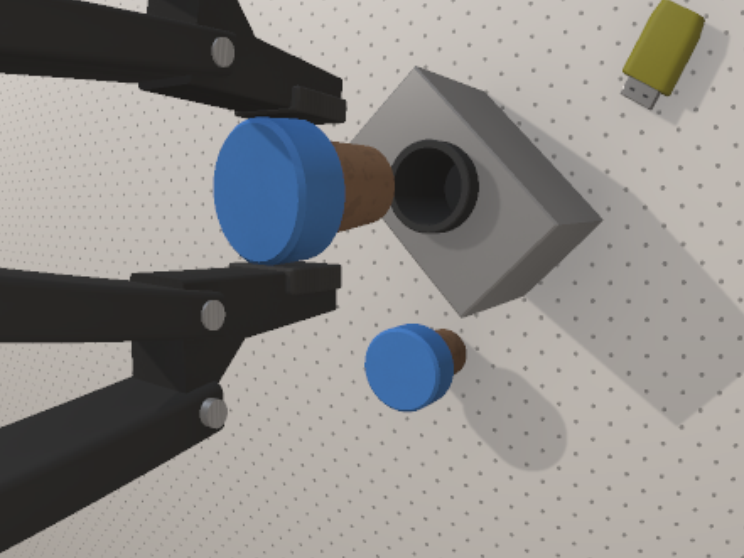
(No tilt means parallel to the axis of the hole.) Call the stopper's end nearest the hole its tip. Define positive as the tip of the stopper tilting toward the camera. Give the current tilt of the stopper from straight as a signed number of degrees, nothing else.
8

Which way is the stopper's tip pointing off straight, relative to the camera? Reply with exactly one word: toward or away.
toward

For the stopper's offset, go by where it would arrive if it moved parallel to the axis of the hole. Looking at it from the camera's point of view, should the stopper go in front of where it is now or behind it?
behind

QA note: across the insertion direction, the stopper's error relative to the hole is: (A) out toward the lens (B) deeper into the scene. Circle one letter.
A

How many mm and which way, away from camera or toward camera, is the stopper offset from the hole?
2 mm toward the camera.

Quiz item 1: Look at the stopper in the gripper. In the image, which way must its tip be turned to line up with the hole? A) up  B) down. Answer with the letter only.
B

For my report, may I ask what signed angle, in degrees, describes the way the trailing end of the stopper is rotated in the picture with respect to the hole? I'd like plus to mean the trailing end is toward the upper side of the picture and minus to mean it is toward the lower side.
-5°
